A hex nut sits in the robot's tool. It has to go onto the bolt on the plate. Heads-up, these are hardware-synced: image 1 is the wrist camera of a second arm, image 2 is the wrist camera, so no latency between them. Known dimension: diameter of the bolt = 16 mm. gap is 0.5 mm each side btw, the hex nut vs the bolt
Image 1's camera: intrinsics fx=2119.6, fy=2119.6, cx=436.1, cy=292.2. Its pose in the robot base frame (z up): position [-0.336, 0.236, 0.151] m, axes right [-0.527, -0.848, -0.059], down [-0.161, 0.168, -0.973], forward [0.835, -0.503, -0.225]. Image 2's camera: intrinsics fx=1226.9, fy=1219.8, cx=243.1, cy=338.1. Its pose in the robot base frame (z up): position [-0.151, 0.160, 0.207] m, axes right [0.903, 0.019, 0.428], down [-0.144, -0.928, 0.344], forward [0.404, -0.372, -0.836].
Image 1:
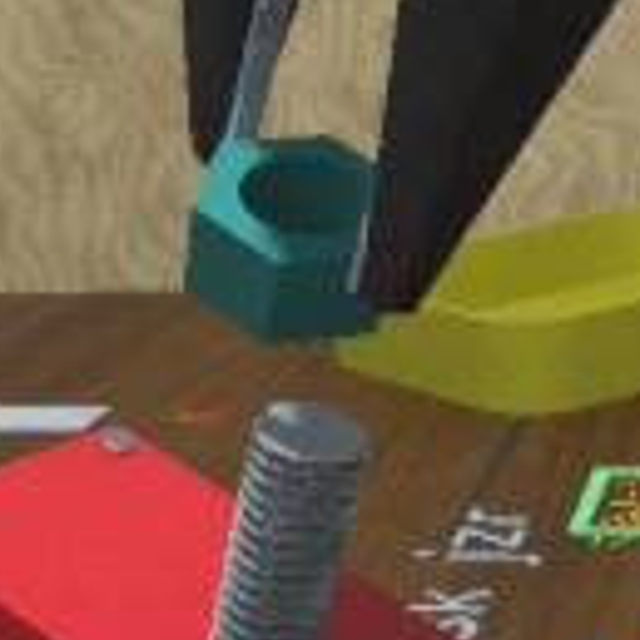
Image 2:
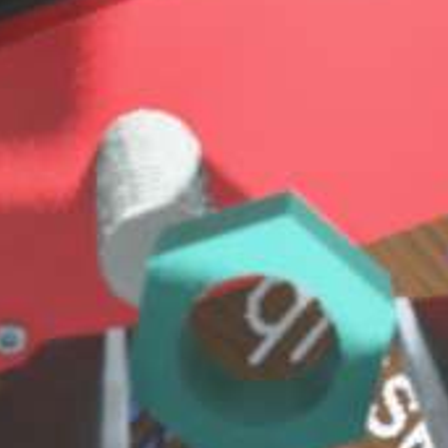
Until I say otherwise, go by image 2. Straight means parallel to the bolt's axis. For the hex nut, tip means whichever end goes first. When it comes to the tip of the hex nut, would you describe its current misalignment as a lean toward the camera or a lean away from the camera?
Away
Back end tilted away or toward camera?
toward
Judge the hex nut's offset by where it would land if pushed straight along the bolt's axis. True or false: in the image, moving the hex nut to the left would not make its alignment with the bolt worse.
True
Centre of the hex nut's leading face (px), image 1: [291, 278]
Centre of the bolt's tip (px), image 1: [312, 429]
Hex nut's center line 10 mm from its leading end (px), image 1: [300, 218]
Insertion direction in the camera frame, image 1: [-0.21, 0.89, 0.41]
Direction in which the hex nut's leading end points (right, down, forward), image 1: [-0.16, 0.77, 0.62]
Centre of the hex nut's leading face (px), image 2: [262, 312]
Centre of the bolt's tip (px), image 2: [161, 259]
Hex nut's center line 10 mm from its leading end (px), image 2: [259, 341]
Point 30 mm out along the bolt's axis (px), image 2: [179, 382]
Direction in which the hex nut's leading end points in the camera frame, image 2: [0.05, -0.33, 0.94]
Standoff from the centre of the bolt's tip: 17.1 mm
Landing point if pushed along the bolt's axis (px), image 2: [244, 249]
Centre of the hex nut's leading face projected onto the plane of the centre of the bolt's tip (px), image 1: [268, 391]
